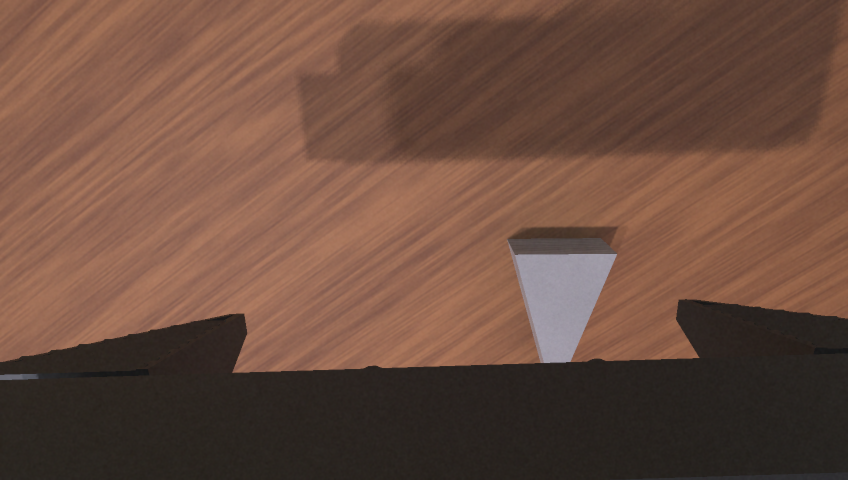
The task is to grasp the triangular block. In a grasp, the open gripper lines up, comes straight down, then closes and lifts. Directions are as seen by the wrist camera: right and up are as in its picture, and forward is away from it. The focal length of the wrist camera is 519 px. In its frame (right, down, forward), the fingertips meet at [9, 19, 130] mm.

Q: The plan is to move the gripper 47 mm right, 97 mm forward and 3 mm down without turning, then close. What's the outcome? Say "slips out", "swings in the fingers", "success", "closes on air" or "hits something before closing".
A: success

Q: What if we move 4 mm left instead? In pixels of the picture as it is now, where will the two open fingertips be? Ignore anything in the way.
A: [230, 323] and [661, 309]
